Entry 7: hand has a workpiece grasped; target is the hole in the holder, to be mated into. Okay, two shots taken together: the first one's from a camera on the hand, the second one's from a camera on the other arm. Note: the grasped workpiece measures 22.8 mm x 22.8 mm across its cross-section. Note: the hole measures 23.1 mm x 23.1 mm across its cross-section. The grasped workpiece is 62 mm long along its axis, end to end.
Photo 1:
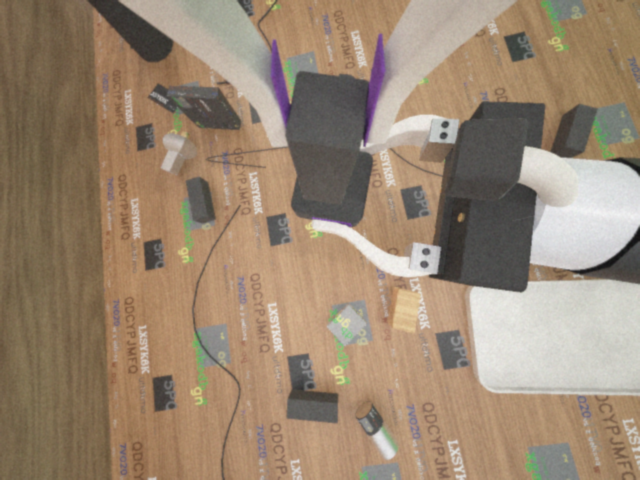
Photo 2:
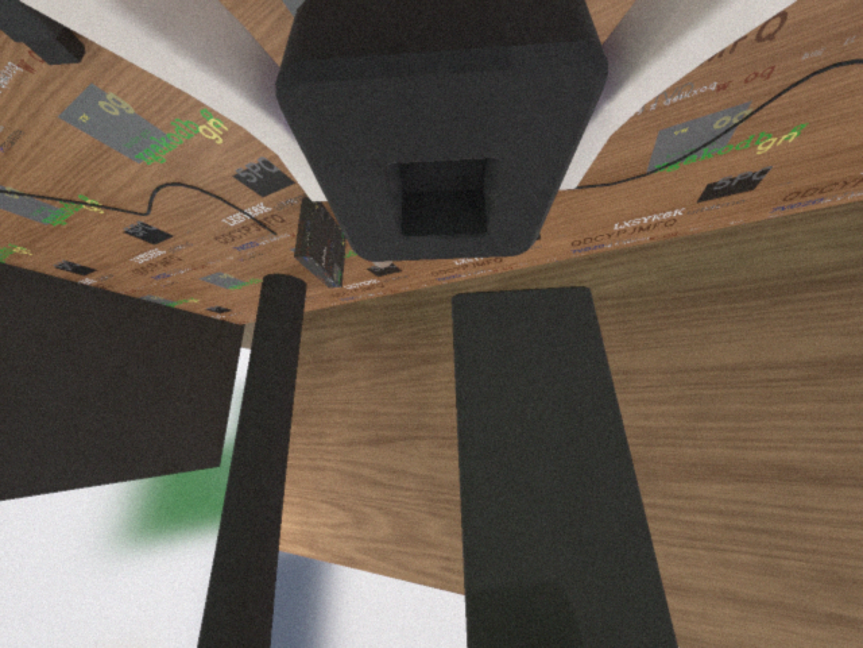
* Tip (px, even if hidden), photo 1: [325, 183]
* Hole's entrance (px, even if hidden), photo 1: [328, 181]
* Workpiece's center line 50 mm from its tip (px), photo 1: [327, 132]
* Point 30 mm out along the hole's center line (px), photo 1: [330, 161]
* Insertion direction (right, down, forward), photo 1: [0.02, 0.11, 0.99]
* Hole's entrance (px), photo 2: [443, 205]
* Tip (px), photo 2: [509, 315]
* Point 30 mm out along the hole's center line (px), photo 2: [447, 325]
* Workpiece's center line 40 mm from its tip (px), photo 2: [540, 562]
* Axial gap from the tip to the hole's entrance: 28.0 mm
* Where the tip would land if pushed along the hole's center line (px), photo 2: [497, 204]
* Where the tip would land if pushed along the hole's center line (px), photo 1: [325, 197]
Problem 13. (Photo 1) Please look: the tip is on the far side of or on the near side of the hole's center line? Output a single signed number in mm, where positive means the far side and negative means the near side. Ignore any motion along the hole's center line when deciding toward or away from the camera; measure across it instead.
-12.2
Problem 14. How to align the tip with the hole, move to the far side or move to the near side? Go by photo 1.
Far side
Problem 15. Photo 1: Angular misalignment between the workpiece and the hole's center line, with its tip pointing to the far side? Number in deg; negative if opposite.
0
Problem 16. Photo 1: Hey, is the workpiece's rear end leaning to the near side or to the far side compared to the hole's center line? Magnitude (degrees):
0 degrees
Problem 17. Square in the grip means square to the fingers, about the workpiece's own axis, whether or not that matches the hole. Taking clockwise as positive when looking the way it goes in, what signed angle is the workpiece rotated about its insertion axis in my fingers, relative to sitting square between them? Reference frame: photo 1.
10°
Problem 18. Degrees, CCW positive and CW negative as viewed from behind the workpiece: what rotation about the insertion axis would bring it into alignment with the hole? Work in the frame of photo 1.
-2°
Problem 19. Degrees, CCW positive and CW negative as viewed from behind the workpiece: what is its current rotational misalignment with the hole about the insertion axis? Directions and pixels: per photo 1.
2°
